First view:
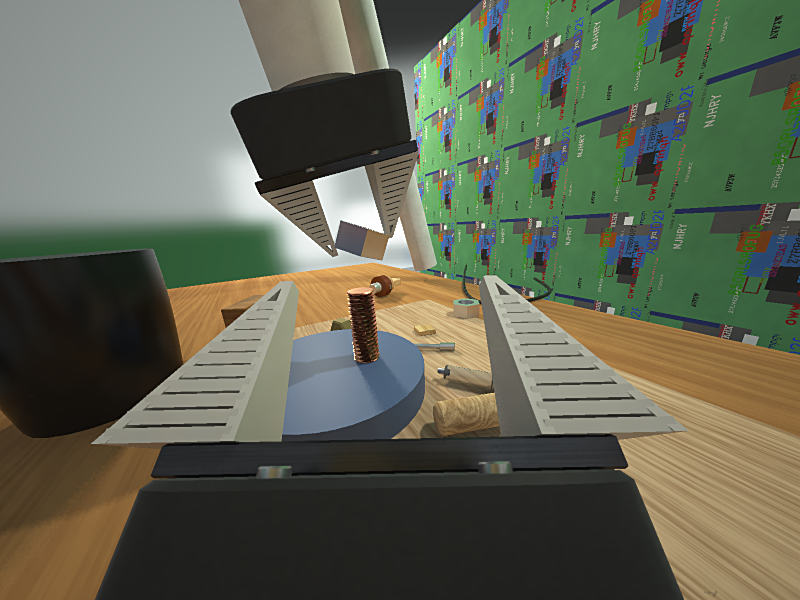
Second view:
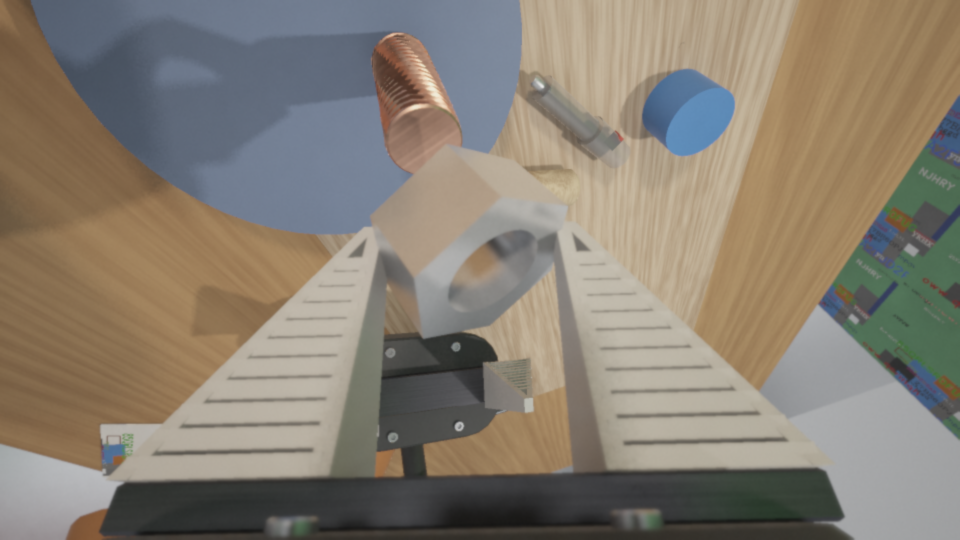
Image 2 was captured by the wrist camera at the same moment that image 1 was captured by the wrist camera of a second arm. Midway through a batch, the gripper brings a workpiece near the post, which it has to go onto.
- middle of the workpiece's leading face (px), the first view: (357, 252)
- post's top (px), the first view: (360, 290)
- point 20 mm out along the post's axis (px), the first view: (357, 262)
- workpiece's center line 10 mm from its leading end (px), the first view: (361, 237)
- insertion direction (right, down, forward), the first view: [0.06, 0.95, 0.30]
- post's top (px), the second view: (425, 143)
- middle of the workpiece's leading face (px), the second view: (448, 220)
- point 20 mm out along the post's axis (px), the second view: (439, 189)
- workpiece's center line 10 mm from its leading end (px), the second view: (474, 250)
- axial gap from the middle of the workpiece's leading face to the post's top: 27 mm
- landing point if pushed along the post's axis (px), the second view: (428, 153)
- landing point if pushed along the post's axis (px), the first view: (361, 291)

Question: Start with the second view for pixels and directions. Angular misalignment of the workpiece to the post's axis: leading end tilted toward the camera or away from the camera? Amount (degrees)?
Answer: 8° toward

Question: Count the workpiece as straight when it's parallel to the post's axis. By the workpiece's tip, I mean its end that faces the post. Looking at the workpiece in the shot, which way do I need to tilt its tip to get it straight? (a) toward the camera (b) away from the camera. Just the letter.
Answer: b

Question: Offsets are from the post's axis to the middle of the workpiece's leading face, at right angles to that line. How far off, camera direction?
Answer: 3 mm too far from the camera.

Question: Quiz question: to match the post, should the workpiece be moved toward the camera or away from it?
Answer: Toward it

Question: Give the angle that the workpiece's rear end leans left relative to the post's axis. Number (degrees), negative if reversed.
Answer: -19

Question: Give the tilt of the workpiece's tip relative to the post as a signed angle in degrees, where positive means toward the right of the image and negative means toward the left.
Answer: -19°
